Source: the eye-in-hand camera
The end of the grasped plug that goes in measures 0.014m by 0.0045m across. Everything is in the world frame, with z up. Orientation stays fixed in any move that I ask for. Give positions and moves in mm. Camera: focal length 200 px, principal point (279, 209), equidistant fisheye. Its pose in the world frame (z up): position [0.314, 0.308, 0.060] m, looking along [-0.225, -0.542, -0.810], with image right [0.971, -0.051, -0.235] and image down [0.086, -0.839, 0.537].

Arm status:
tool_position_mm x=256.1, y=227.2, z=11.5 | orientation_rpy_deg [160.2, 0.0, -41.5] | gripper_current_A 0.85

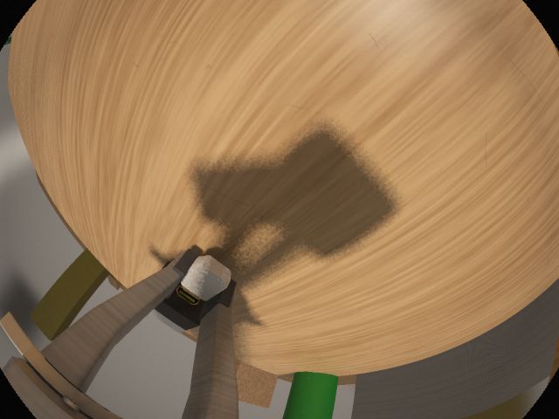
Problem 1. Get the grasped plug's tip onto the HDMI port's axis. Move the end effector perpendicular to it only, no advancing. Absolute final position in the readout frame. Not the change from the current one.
x=256.1, y=227.2, z=11.6
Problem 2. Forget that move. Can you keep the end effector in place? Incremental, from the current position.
x=0.0, y=0.0, z=0.0
